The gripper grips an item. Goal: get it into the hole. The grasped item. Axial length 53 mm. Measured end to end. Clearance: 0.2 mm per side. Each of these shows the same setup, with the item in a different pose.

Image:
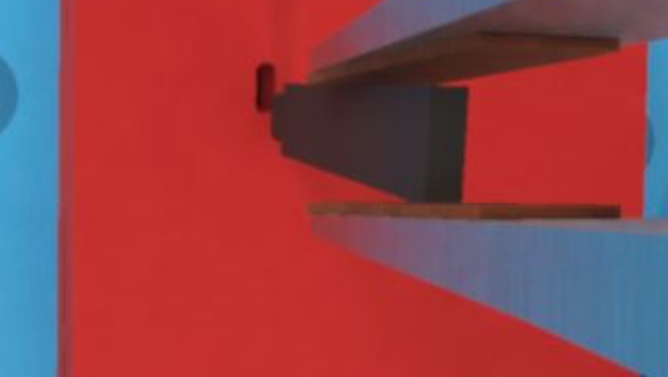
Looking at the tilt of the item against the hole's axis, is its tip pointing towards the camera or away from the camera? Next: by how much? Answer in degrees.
away, 3.8°
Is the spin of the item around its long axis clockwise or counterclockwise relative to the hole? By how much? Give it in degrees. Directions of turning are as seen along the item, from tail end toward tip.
0.0°

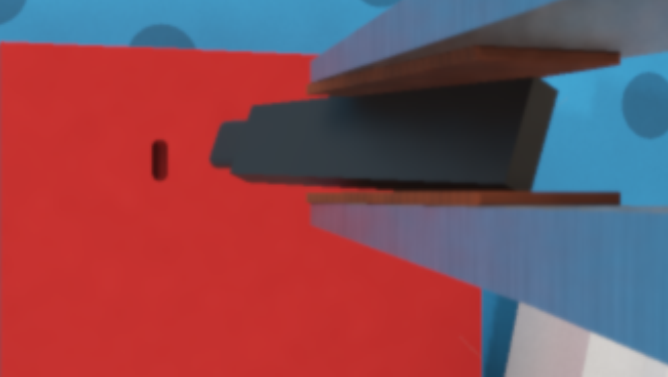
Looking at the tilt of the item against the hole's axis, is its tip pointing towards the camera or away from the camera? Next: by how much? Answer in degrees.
towards, 16.0°
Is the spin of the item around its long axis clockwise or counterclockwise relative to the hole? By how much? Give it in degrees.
clockwise, 21.4°

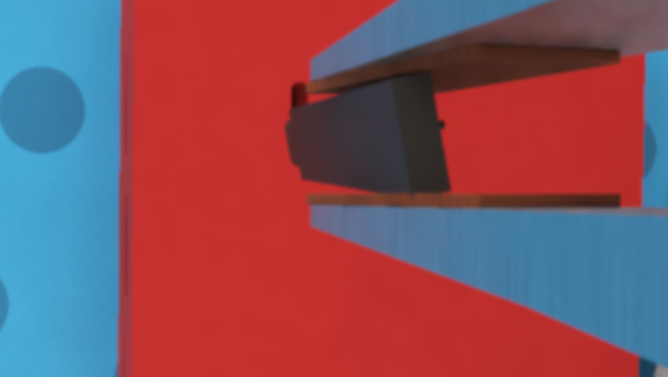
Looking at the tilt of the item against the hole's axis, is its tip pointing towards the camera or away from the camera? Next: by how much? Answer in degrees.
away, 5.9°
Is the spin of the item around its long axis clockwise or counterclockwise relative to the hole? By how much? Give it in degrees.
counterclockwise, 11.5°

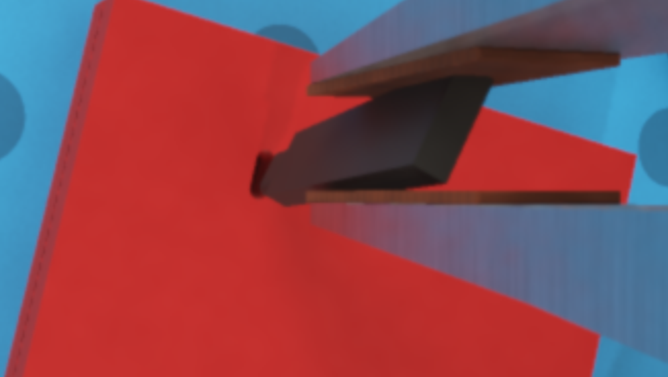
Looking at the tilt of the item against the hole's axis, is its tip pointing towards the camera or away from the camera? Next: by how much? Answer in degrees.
away, 4.0°
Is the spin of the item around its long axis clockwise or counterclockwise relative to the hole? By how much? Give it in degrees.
clockwise, 15.0°

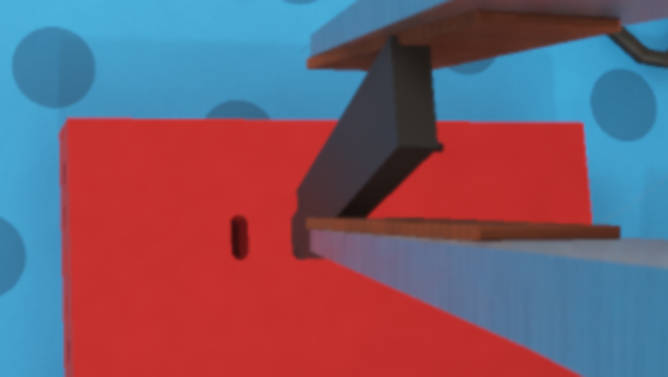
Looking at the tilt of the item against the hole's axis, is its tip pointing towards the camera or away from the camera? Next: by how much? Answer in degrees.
away, 2.4°
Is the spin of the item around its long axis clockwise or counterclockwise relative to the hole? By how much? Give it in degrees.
clockwise, 3.4°

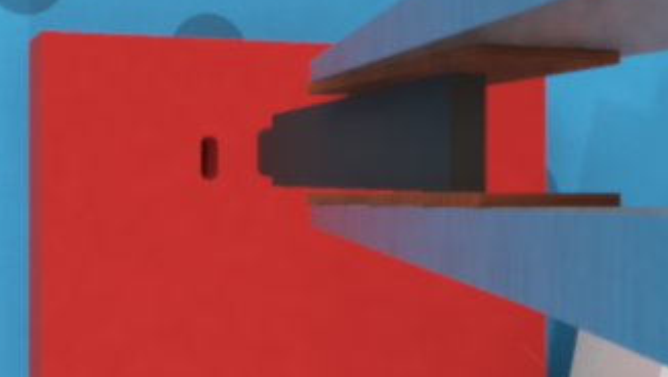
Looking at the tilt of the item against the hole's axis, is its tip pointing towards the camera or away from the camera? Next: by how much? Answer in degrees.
0.0°
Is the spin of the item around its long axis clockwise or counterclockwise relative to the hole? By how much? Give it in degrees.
0.0°

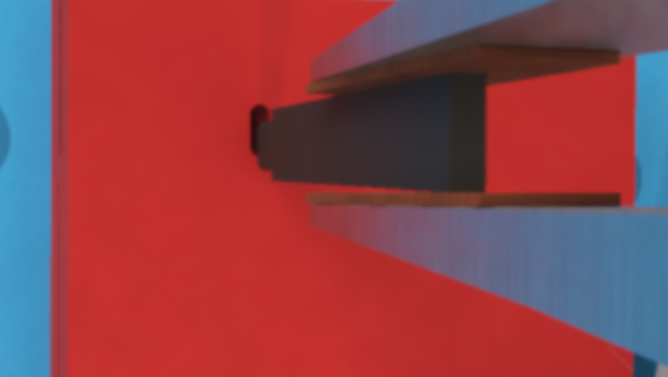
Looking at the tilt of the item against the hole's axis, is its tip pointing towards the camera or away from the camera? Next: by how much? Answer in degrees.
0.0°
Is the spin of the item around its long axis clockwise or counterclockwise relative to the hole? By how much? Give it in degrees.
0.0°
